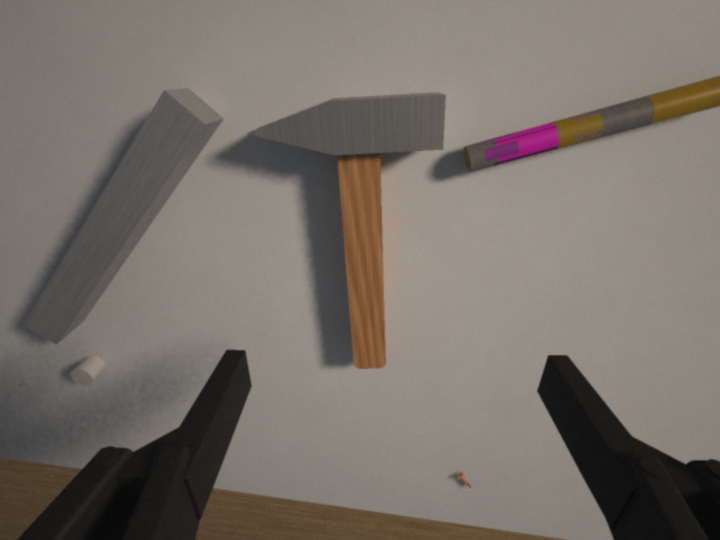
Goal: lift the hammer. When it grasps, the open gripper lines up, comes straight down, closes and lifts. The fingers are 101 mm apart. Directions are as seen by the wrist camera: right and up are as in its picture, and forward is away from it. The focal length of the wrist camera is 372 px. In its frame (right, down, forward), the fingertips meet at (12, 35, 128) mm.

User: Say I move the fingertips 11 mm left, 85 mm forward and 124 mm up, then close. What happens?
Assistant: A finger hits the hammer on the way in.
